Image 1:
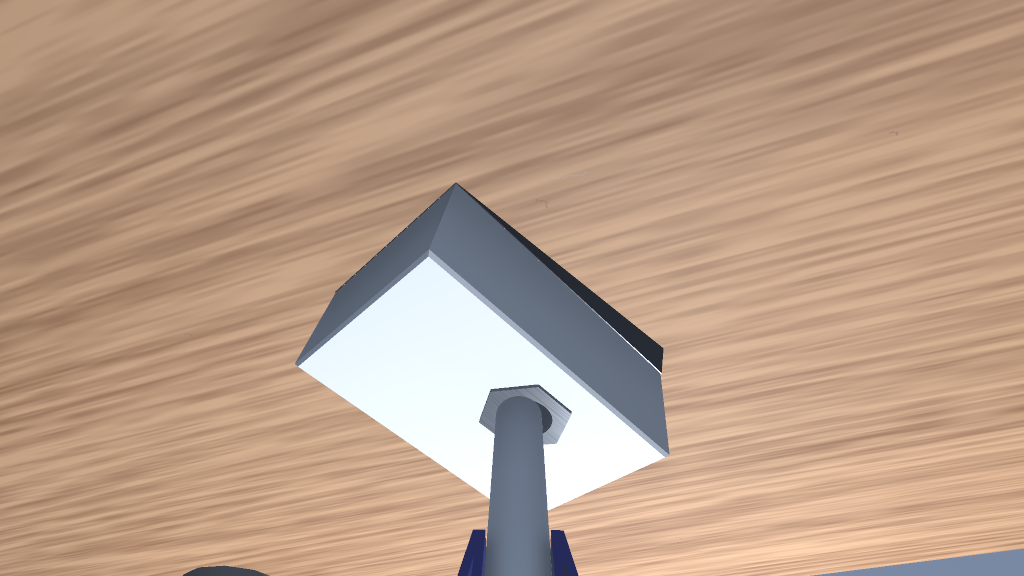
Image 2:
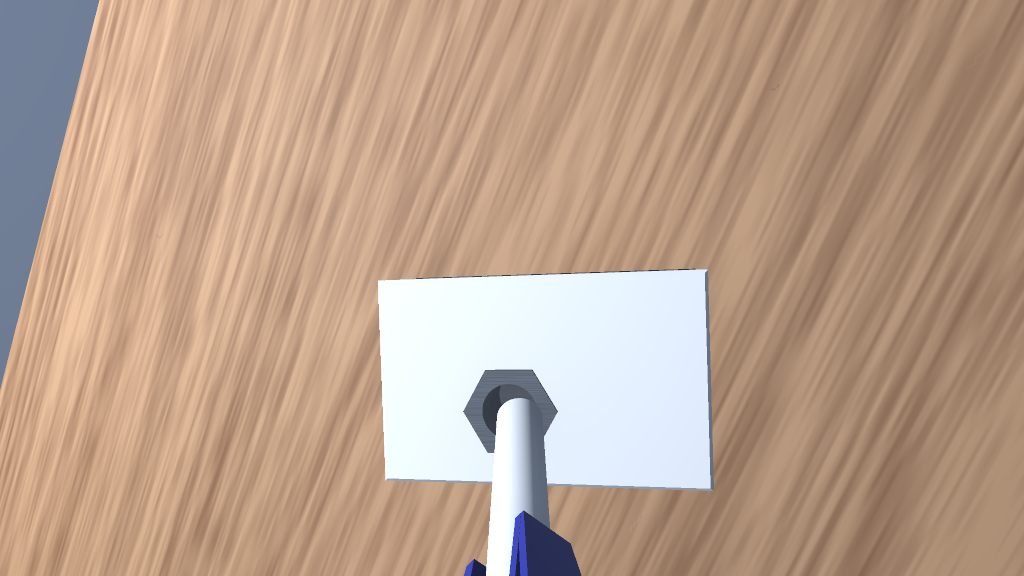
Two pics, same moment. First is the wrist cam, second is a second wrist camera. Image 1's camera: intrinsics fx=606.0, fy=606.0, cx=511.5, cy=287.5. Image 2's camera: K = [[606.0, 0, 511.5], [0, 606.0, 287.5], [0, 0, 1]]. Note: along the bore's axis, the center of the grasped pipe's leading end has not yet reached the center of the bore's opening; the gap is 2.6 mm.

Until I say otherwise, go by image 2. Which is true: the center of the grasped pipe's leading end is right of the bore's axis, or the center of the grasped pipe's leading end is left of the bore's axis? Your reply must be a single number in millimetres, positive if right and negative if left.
4
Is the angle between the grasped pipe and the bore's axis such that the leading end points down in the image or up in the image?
Up
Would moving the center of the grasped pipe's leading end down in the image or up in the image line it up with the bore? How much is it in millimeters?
Up, 1 mm
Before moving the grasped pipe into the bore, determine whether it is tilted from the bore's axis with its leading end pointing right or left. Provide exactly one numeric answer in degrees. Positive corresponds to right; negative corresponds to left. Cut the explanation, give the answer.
-10
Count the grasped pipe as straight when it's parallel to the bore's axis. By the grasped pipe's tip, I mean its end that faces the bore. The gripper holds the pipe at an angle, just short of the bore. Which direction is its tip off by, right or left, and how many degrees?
Left, 10 degrees
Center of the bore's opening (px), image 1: [524, 418]
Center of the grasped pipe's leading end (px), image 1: [518, 416]
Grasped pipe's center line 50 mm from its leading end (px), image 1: [518, 519]
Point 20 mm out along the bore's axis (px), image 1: [518, 468]
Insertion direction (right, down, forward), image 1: [0.12, -0.60, 0.79]
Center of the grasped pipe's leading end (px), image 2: [519, 418]
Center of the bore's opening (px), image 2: [509, 411]
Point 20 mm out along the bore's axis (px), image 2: [496, 427]
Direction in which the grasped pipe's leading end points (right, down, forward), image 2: [0.01, -0.31, 0.95]
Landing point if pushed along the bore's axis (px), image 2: [521, 416]
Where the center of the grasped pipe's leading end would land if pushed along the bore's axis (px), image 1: [519, 410]
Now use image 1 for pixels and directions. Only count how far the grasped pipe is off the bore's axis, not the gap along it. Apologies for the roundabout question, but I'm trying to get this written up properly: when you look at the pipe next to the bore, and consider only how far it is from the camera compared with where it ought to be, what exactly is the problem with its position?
It's too close to the camera
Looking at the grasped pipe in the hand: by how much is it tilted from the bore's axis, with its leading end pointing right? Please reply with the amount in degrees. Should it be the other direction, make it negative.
-4
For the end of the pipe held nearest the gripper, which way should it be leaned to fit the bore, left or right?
left
